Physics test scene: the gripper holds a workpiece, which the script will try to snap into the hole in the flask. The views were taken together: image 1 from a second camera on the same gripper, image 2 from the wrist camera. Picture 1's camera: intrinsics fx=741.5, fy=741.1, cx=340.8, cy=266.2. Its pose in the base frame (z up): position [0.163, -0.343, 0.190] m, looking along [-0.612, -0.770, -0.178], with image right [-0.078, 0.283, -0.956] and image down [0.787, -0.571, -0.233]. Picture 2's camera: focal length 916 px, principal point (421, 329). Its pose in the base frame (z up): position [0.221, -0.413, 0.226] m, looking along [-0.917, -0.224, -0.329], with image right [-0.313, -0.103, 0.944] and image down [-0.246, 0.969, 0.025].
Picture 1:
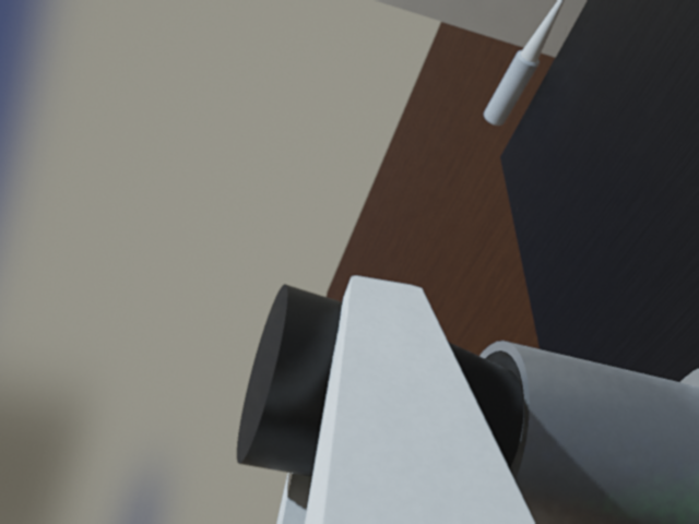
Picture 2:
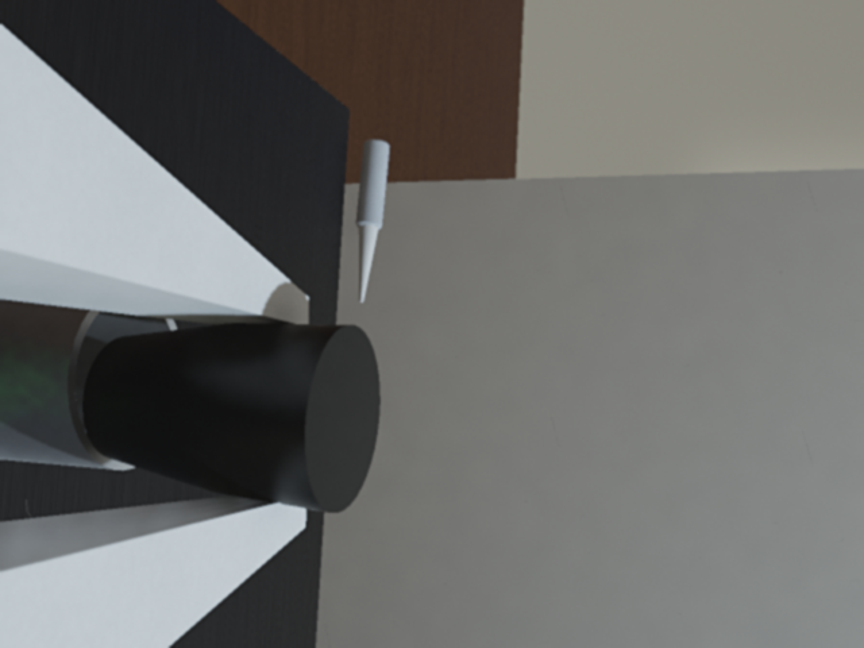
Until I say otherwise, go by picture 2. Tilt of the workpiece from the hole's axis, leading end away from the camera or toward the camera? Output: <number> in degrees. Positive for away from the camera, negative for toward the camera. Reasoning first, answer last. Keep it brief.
Leading end at (123, 397)
30 mm back along its center line: (324, 416)
If it were straight, that would be at (323, 409)
The difference has a component of 1.6 px away from the camera
At about 3.38 px/mm, that's 1.6 / 3.38 = 0.5 mm
Its tail end leans asin(0.5 / 30) = 1° that way, so its leading end points toward the camera
Final answer: -1
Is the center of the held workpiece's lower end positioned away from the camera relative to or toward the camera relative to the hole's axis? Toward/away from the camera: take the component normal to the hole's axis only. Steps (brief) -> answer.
Picture 2: leading end at (123, 397), hole at (130, 377)
Picture 1: leading end at (493, 428), hole at (486, 429)
Let g be the gap along the axis, d the offset away from picture 2's camera, and s the offset downward in picture 2
s ≈ 2.7 mm
In picture 2 it looks -0.8 mm out along the axis: 0.8 g + 0.6 d - 0.01 s = -0.8
In picture 1 it looks -0.2 mm across the axis (down is positive): -0.8 d - 0.61 s = -0.2
Solving: g = 0.4 mm, d = -1.8 mm
Final answer: Toward
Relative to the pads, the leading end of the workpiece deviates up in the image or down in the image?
Up
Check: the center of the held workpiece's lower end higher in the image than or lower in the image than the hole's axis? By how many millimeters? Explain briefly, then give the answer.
Leading end at (123, 397), hole at (130, 377)
Gap along the axis ≈ 0.4 mm
Pushed straight in, it lands at (121, 397)
Its miss has a component of 20.0 px down in the image
Scale that way ≈ 7.28 px/mm
Offset = 20.0 / 7.28 = 2.7 mm
Final answer: Lower, 2.7 mm
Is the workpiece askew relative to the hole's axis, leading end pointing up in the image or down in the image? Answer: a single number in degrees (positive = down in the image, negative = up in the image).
-2
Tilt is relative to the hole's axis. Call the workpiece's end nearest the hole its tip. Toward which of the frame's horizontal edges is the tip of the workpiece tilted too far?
Toward the top edge
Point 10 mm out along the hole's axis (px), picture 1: (420, 415)
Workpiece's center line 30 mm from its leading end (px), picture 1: (283, 377)
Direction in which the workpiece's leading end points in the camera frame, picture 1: [0.95, 0.26, 0.19]
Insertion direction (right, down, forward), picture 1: [0.96, 0.23, 0.18]
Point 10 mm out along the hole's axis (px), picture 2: (193, 380)
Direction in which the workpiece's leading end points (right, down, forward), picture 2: [-0.95, -0.06, 0.32]
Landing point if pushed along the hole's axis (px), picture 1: (496, 429)
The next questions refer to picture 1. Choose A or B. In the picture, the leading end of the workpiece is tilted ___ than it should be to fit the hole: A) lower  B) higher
A
